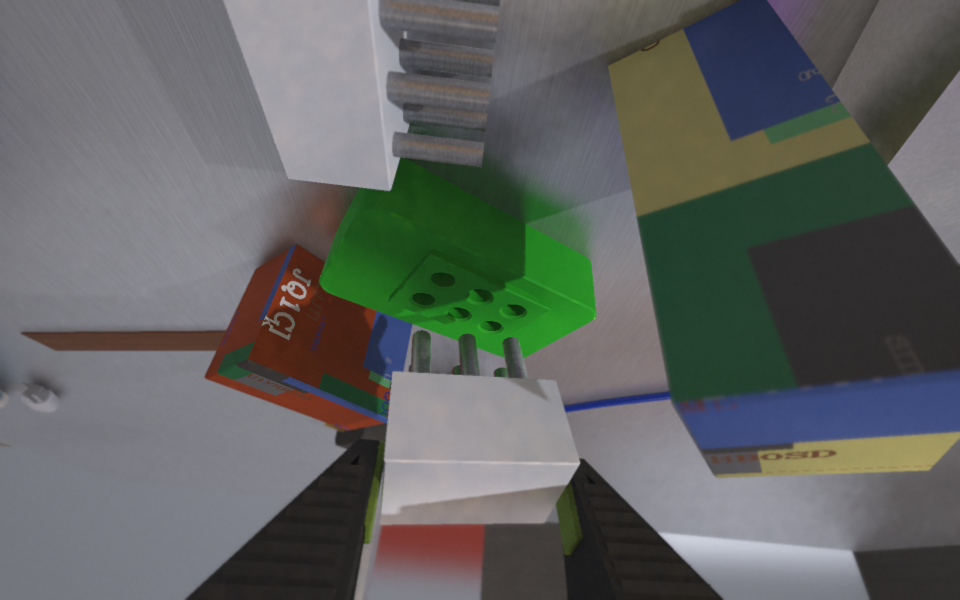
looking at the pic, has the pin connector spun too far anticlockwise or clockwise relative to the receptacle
anticlockwise
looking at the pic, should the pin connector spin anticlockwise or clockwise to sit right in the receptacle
clockwise
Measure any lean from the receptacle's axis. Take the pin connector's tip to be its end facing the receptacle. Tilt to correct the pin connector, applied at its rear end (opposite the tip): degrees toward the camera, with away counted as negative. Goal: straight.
-18°
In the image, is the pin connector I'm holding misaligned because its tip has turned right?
No
